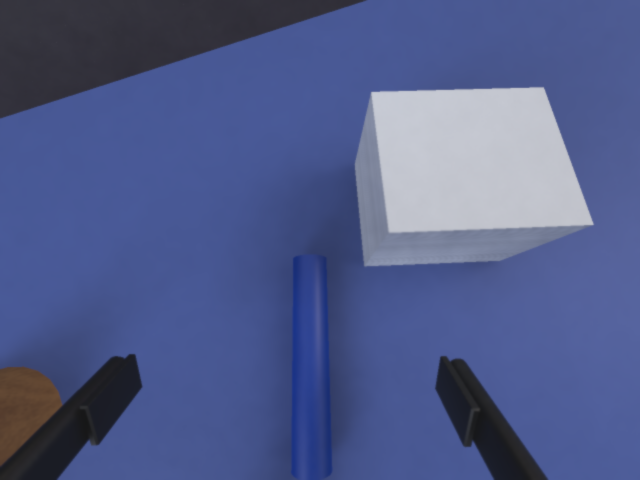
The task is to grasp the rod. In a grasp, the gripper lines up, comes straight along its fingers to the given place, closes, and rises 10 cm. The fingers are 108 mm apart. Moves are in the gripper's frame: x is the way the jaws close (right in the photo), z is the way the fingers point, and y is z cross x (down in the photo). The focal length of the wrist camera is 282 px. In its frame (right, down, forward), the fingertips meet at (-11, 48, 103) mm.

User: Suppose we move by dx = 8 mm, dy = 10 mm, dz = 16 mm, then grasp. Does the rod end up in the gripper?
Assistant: Yes

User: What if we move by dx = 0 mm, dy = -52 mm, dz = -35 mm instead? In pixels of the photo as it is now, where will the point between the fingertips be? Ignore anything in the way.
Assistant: (265, 285)

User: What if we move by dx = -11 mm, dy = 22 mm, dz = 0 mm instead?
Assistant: (261, 418)
